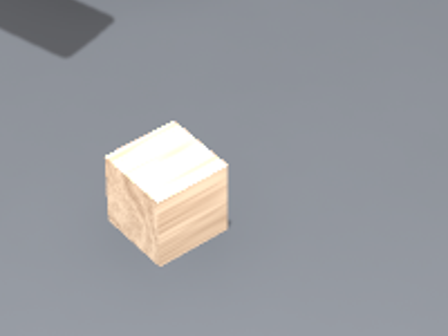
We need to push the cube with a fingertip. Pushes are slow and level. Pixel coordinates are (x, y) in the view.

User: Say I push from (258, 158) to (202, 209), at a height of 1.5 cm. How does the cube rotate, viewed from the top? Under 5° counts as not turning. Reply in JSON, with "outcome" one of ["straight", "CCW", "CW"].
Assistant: {"outcome": "CW"}
